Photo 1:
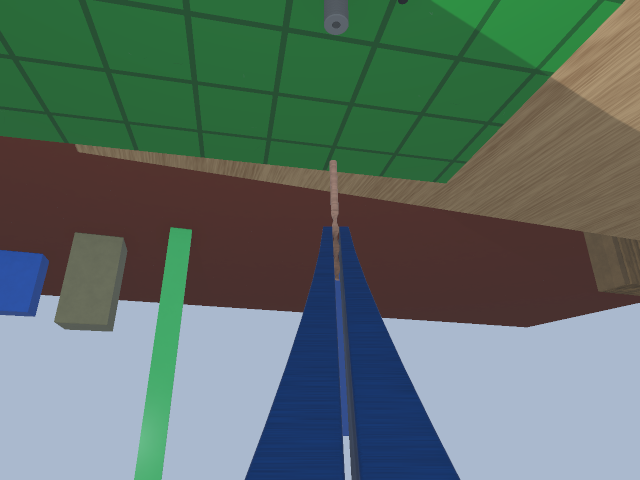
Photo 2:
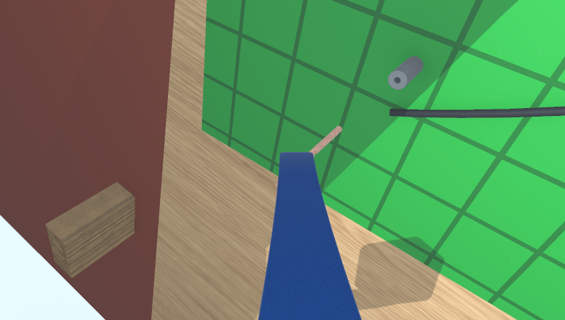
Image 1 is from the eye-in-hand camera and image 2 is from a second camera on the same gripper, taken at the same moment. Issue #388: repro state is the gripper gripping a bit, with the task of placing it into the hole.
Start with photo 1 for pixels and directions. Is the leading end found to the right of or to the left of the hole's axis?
Left
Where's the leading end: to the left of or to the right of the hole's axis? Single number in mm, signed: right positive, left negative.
-2.4
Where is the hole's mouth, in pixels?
(336, 25)
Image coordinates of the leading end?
(333, 161)
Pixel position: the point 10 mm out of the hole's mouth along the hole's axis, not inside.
(336, 40)
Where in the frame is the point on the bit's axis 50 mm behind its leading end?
(336, 277)
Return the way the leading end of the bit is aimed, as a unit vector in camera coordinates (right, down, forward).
[-0.02, -0.93, 0.37]
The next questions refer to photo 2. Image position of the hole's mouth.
(397, 80)
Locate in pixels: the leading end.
(339, 128)
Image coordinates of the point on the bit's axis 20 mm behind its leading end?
(318, 147)
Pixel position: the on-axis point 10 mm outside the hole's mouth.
(391, 85)
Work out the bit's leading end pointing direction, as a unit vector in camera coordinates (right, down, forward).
[0.56, -0.48, 0.67]
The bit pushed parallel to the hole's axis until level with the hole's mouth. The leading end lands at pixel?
(398, 76)
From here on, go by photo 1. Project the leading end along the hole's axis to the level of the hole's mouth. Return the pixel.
(331, 25)
